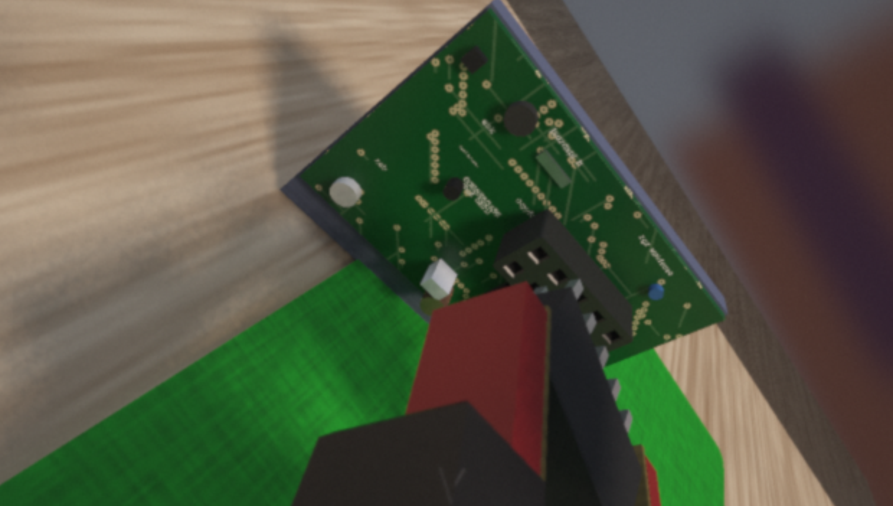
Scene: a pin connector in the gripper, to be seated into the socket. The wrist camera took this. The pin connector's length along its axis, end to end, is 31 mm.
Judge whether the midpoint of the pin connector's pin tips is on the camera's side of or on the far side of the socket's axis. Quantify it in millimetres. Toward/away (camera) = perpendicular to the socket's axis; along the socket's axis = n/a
camera's side, 5 mm

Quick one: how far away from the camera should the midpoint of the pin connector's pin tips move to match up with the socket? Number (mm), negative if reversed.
5

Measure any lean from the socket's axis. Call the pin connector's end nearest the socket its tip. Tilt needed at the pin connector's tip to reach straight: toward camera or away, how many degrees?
Toward, 12°

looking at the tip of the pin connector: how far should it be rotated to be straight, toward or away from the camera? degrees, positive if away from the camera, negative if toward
-12°

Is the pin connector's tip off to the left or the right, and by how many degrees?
The right, 13°

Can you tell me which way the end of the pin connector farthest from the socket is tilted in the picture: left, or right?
Left

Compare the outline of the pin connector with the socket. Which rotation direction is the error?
Clockwise

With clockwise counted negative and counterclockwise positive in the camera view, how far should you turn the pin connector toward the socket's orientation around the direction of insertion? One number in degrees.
+13°
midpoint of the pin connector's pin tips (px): (584, 353)
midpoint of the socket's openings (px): (564, 303)
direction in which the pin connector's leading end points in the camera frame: [0.38, -0.32, 0.87]
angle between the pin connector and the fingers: 25 degrees
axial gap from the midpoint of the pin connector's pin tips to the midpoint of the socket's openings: 21 mm
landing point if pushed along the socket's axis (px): (589, 291)
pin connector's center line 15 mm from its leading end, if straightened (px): (579, 411)
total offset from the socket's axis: 8 mm
